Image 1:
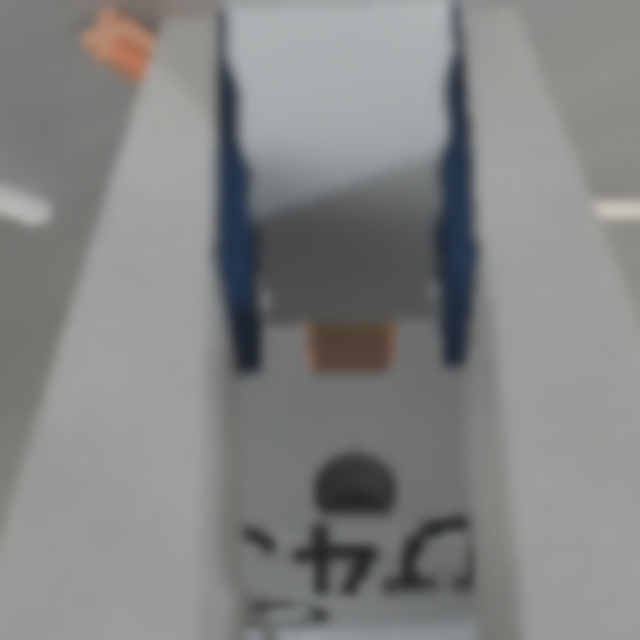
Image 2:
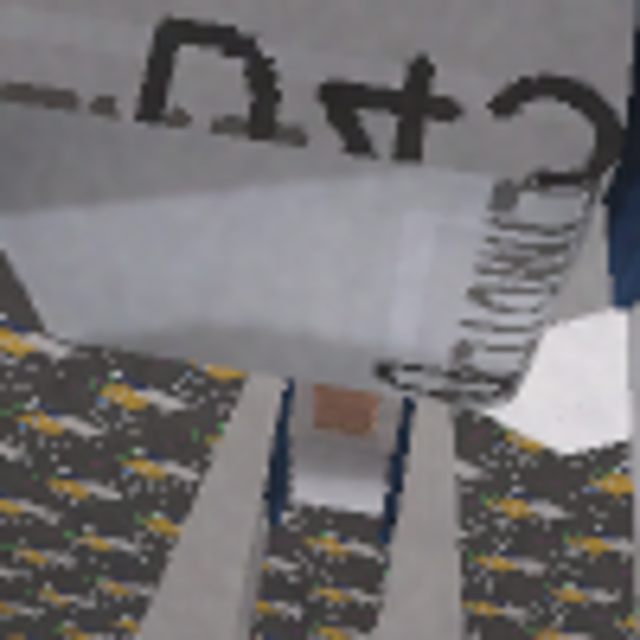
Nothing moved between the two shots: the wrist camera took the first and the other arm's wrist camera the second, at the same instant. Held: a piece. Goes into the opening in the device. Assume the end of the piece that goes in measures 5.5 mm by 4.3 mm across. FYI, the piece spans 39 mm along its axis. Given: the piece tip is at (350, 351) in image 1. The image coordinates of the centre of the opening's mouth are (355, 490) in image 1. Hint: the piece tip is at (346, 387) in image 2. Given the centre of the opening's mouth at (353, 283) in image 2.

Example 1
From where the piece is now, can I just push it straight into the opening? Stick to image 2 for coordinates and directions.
Yes. It's lined up and straight, so push it straight in.
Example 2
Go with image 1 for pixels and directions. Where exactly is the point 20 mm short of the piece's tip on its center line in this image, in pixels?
(345, 188)
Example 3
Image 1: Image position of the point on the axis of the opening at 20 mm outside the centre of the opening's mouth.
(351, 386)
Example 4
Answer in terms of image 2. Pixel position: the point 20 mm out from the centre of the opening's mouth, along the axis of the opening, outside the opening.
(348, 366)
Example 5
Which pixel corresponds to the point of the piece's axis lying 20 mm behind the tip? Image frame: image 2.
(343, 444)
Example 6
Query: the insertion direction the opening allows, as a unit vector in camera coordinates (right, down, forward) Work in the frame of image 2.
[-0.02, -0.40, -0.92]
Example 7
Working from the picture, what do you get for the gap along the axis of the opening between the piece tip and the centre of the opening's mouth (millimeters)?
25.7
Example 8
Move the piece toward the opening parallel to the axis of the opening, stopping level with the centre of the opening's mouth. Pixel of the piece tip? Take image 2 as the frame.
(352, 284)
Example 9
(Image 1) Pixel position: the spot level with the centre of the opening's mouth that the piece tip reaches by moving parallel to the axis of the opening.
(355, 491)
